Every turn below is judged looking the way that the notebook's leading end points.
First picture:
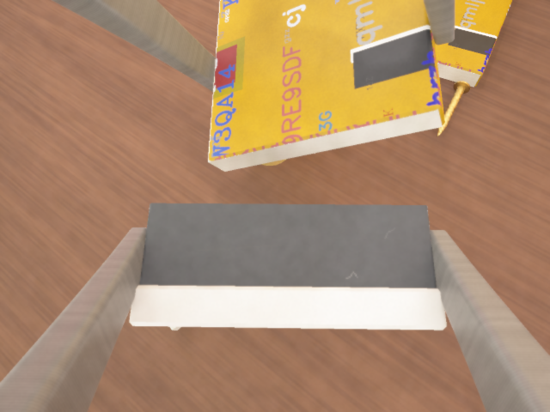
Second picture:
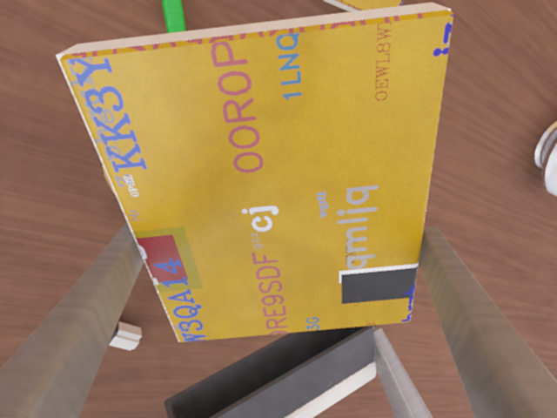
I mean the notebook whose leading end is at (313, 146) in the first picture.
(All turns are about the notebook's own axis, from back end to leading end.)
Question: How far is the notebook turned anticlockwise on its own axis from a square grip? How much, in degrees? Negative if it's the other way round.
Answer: 2
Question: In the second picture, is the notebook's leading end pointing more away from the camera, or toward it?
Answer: away
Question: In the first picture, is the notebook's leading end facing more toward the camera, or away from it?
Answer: toward
